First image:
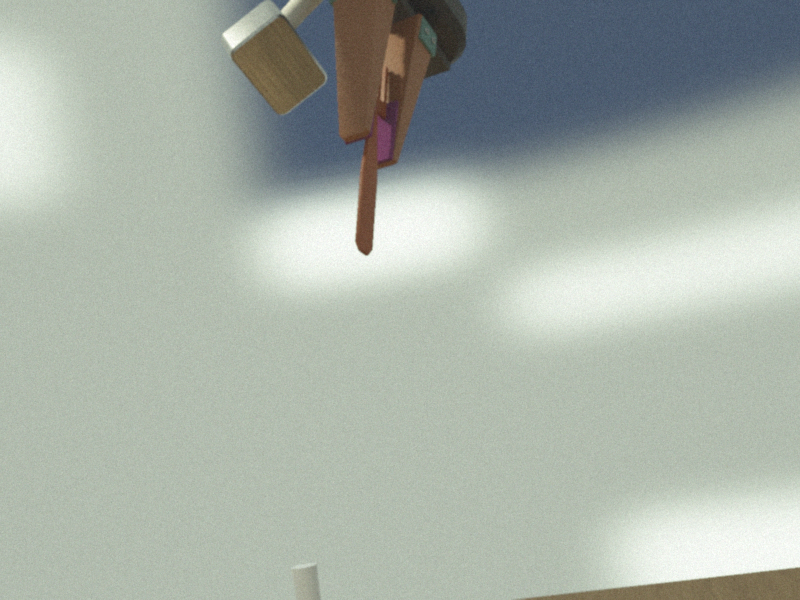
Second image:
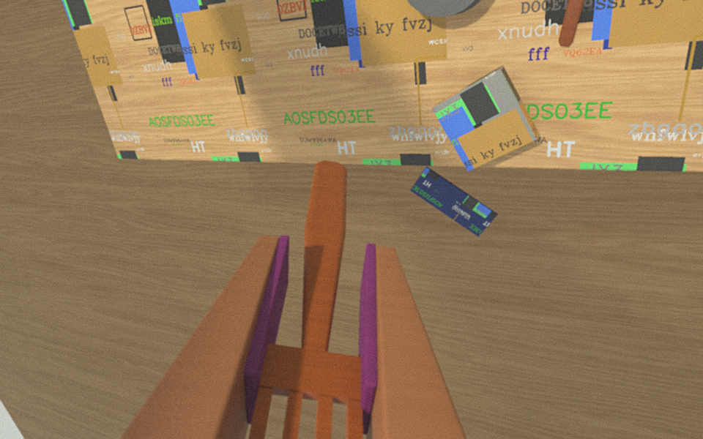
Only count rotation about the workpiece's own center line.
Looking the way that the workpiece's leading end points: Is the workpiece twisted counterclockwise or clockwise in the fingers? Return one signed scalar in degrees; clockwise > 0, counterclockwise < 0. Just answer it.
6
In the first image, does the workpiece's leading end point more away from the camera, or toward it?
Toward
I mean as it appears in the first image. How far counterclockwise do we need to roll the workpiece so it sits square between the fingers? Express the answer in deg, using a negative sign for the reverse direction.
-6
